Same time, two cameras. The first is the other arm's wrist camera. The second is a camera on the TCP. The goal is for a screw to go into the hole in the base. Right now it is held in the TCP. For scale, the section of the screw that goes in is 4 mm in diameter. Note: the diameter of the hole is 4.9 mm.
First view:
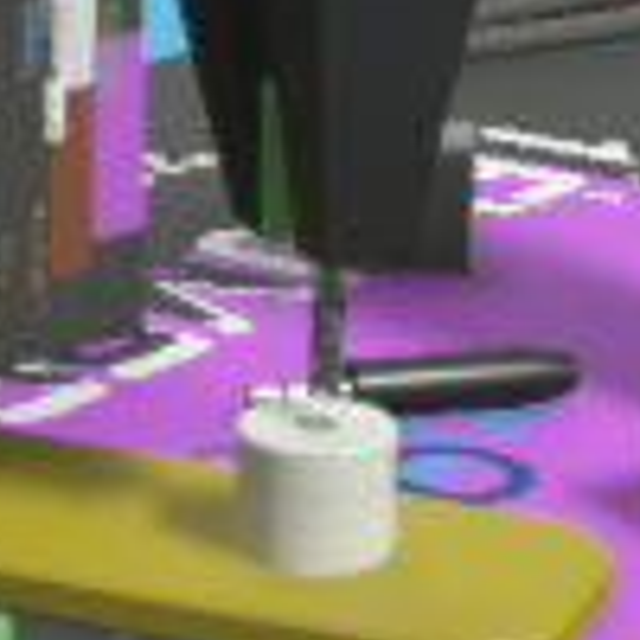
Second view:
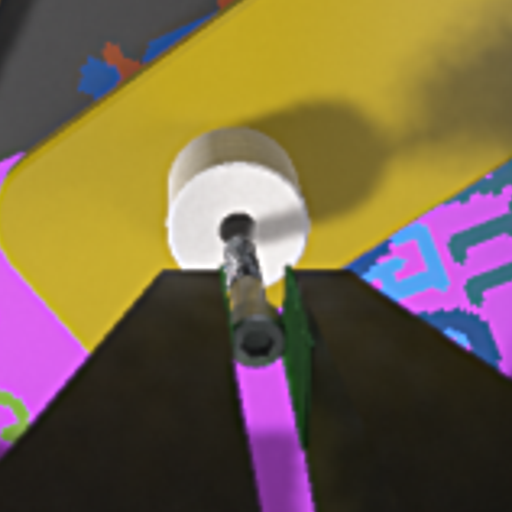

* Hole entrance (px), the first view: [316, 423]
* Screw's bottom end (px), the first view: [325, 393]
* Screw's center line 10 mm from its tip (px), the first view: [327, 305]
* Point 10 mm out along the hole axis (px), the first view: [318, 336]
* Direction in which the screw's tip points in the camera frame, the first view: [-0.01, 0.94, 0.34]
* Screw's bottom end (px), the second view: [239, 249]
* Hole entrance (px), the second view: [238, 230]
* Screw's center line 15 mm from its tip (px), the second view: [250, 308]
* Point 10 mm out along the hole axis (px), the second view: [243, 265]
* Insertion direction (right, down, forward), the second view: [0.00, -0.38, 0.93]
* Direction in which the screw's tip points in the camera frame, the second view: [-0.02, -0.38, 0.93]
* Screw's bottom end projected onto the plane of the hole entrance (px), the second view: [237, 238]
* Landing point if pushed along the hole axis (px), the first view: [325, 421]

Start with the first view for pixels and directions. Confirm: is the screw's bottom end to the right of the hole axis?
Yes

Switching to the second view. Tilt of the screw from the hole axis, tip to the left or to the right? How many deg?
1 degree left

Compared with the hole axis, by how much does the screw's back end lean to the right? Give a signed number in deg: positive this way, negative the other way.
1
